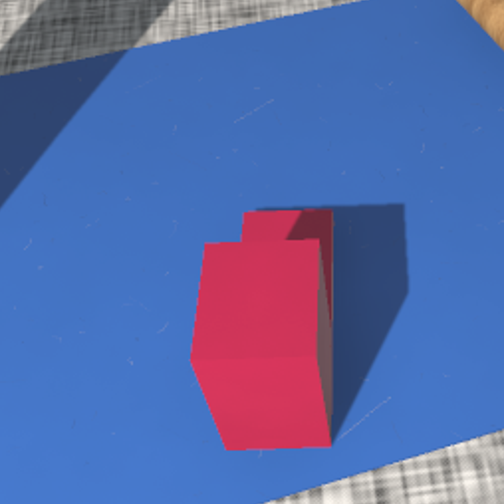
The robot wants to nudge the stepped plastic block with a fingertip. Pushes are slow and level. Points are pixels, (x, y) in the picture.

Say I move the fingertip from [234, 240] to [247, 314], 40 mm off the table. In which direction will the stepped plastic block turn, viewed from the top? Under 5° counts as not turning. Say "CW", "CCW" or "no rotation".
CCW

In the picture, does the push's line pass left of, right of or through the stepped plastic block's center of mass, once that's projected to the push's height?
Left of it

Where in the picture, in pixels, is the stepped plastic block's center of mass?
[273, 335]

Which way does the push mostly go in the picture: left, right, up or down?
down
